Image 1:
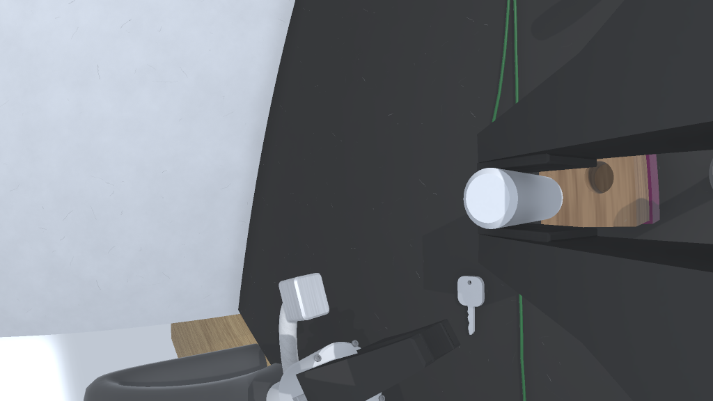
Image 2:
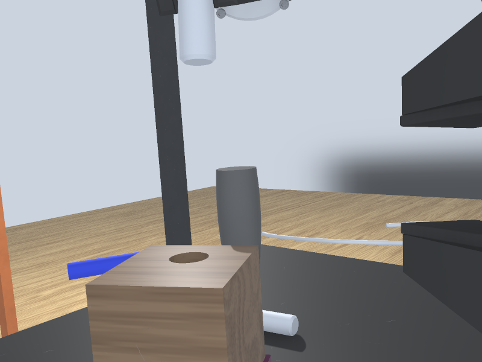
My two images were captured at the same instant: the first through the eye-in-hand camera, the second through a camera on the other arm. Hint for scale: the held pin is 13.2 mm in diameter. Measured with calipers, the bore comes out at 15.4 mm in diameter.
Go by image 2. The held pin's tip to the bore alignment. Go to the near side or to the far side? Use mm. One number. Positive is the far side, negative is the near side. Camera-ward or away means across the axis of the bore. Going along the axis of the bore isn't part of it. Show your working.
Image 2: tip at (198, 62), bore at (189, 257)
Image 1: tip at (543, 197), bore at (598, 177)
Let g be the gap along the axis, d the offset away from image 2's camera, and s the offset to the right in image 2
s ≈ 9.0 mm
In image 2 it looks 69.6 mm out along the axis: 0.96 g + 0.26 d - 0.01 s = 69.6
In image 1 it looks 16.5 mm out along the axis: 0.26 g - 0.81 d - 0.52 s = 16.5
Solving: g = 73.3 mm, d = -2.6 mm
So: 2.6
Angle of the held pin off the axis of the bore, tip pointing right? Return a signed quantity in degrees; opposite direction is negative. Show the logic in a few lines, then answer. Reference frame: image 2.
Tip at (198, 62)
20 mm back along its center line: (196, 7)
If it were straight, that would be at (193, 5)
The difference has a component of 2.3 px right
At about 2.77 px/mm, that's 2.3 / 2.77 = 0.8 mm
Its rear end leans asin(0.8 / 20) = 2° that way, so its tip points left
So: -2
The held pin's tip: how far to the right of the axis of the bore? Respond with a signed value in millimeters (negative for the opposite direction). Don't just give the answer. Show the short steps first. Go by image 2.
Tip at (198, 62), bore at (189, 257)
Gap along the axis ≈ 72.8 mm
Pushed straight in, it lands at (212, 257)
Its miss has a component of 23.5 px right
Scale that way ≈ 2.62 px/mm
Offset = 23.5 / 2.62 = 9.0 mm
So: 9.0
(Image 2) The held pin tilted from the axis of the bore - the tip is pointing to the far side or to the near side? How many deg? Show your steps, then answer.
Tip at (198, 62)
20 mm back along its center line: (196, 7)
If it were straight, that would be at (193, 5)
The difference has a component of 1.5 px to the far side
At about 0.68 px/mm, that's 1.5 / 0.68 = 2.2 mm
Its rear end leans asin(2.2 / 20) = 6° that way, so its tip points to the near side
So: near side, 6 deg
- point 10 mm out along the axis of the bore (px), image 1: (593, 176)
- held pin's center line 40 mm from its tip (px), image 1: (491, 198)
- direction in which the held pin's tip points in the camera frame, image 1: [0.71, -0.01, 0.70]
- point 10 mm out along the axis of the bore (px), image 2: (187, 232)
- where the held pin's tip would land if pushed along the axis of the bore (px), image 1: (601, 196)
